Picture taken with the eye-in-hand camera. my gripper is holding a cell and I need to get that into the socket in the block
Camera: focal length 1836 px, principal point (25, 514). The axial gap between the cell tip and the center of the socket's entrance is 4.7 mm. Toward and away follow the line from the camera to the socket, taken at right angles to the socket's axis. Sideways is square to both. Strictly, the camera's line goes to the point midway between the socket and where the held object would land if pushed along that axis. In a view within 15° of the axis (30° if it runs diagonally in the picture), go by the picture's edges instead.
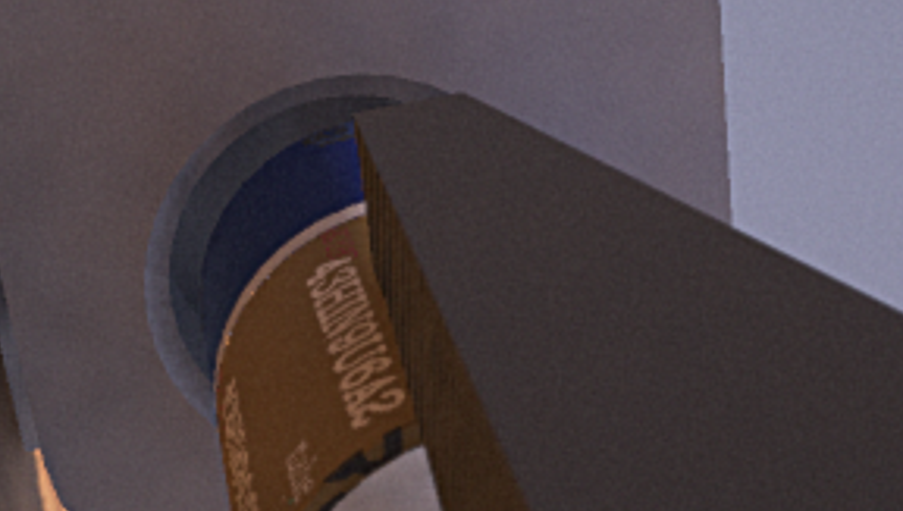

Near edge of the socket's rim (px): (277, 120)
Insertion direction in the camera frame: [0.03, -0.43, 0.90]
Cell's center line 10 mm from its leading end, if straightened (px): (393, 332)
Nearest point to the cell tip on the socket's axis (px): (356, 298)
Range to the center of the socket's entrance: 14.6 cm
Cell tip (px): (372, 287)
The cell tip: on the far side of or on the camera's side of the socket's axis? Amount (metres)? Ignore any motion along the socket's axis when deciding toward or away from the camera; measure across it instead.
0.000 m
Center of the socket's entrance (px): (348, 279)
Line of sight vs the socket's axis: 20 degrees
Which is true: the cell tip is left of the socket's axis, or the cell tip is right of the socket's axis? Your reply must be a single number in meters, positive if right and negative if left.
0.001
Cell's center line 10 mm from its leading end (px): (392, 337)
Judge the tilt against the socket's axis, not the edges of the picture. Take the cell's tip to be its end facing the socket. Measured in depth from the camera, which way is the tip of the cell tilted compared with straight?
Toward the camera
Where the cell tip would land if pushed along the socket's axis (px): (364, 268)
